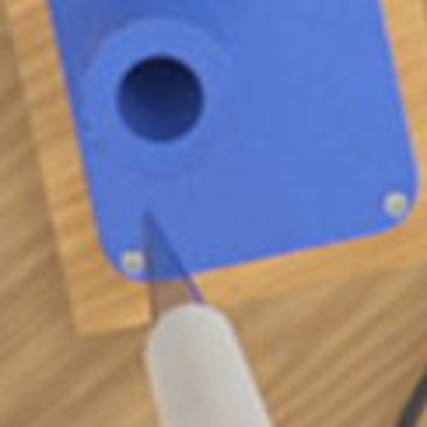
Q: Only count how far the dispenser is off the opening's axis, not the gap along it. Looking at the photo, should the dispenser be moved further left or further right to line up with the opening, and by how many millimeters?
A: Further right, 2 mm
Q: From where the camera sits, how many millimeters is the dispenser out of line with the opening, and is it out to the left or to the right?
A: 2 mm, to the left
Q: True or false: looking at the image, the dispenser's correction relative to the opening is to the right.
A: True
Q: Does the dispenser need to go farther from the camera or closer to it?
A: Closer to the camera, by 18 mm.
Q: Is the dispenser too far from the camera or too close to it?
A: Too far from the camera, by 18 mm.
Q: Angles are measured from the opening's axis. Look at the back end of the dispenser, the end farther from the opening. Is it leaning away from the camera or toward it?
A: Toward it
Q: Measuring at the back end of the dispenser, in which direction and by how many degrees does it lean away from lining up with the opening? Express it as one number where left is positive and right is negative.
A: -8°
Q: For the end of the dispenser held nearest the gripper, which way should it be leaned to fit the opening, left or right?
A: left
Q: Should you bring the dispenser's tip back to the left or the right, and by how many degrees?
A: The right, 8°
